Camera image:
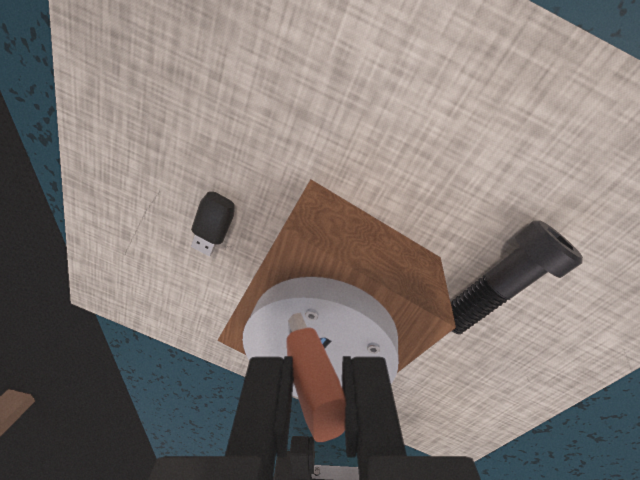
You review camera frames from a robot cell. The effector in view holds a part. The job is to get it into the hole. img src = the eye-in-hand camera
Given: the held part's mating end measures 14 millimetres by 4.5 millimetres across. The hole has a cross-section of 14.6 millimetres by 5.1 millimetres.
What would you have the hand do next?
Swing the part's rear end 27° left and 14° away from the camera, pivoting on its leading end. Twist it 29° clockwise, as seen from its rear end. Move the part 9.8 mm right and 18.6 mm away from the camera. Then guide it straight in.
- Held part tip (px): [294, 330]
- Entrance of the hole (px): [317, 347]
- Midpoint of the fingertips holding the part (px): [317, 366]
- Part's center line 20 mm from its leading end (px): [311, 374]
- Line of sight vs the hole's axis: 52°
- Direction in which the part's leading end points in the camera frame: [-0.32, -0.40, 0.86]
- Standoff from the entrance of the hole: 10.4 mm
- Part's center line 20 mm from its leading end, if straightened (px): [277, 382]
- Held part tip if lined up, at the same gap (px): [312, 370]
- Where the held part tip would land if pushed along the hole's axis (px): [302, 308]
